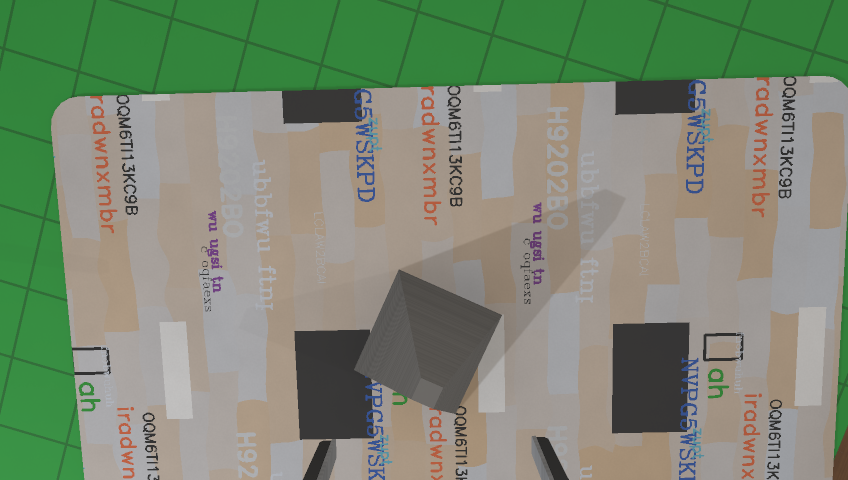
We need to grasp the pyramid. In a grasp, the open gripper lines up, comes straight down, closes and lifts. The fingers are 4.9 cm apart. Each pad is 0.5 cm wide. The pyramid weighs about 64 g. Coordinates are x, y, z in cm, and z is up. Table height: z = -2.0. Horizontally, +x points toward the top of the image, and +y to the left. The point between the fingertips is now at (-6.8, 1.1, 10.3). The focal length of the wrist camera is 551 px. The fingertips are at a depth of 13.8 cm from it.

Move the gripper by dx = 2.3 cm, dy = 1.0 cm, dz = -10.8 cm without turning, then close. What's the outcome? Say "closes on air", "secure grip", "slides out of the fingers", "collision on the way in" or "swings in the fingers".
closes on air

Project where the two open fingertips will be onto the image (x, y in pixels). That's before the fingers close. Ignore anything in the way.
(354, 280) and (465, 278)

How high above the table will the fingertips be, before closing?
1.5 cm
